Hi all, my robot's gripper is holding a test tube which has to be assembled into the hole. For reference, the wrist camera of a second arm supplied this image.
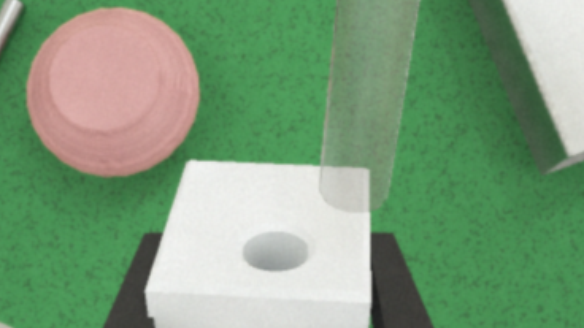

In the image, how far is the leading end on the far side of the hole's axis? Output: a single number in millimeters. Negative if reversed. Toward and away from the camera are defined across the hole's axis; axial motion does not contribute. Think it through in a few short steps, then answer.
Leading end at (352, 195), hole at (275, 246)
Gap along the axis ≈ 12.5 mm
Pushed straight in, it lands at (348, 262)
Its miss has a component of 14.3 px to the near side
Scale that way ≈ 3.96 px/mm
Offset = 14.3 / 3.96 = 3.6 mm
Final answer: -3.6
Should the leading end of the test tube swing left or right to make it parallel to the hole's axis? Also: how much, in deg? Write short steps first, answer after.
Leading end at (352, 195)
20 mm back along its center line: (369, 67)
If it were straight, that would be at (360, 67)
The difference has a component of 8.2 px right
At about 7.76 px/mm, that's 8.2 / 7.76 = 1.1 mm
Its tail end leans asin(1.1 / 20) = 3° that way, so its leading end points left
Final answer: right, 3°
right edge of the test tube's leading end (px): (383, 197)
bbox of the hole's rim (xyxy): [241, 226, 309, 267]
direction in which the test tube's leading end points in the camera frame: [-0.05, 0.79, 0.61]
